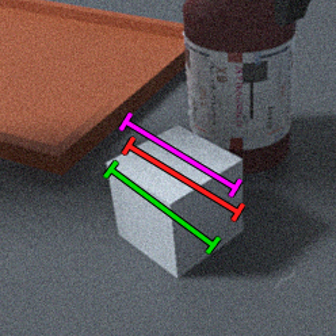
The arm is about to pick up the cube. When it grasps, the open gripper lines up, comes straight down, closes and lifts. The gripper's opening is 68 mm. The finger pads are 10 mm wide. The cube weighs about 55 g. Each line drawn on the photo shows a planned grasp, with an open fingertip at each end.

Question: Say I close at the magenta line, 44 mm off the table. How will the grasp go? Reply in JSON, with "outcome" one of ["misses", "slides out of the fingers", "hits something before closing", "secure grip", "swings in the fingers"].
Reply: {"outcome": "misses"}
